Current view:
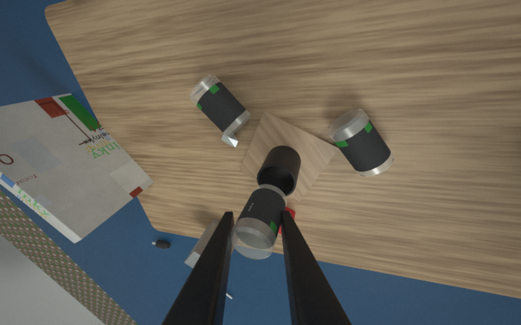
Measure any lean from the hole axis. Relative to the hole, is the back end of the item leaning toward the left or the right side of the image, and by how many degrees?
Toward the left side, 2 degrees
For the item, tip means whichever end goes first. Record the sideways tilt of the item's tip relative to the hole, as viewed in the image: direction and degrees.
Right, 2°
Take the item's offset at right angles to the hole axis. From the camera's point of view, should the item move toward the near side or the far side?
Toward the near side.
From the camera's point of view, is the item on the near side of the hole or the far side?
The far side.
